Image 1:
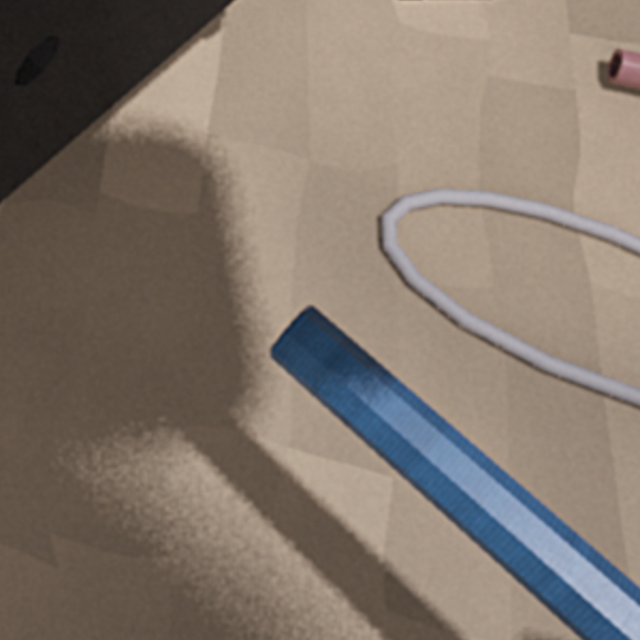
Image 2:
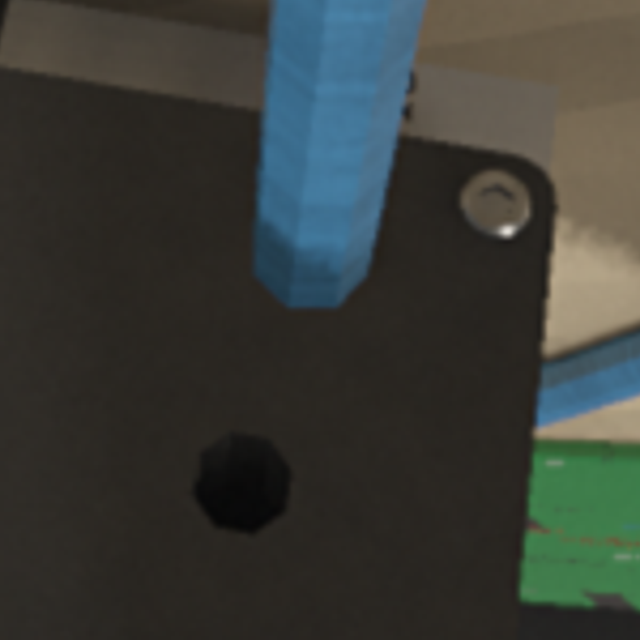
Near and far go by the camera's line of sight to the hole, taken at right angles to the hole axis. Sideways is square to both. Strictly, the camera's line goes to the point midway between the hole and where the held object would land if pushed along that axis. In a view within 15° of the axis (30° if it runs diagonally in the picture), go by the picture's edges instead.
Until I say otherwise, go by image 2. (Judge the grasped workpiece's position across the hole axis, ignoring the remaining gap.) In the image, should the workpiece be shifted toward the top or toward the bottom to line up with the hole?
Toward the bottom
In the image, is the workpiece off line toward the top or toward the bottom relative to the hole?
Toward the top
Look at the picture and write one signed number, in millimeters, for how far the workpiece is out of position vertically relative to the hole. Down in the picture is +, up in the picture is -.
-3.7 mm
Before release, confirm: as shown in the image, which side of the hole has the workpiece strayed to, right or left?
Right
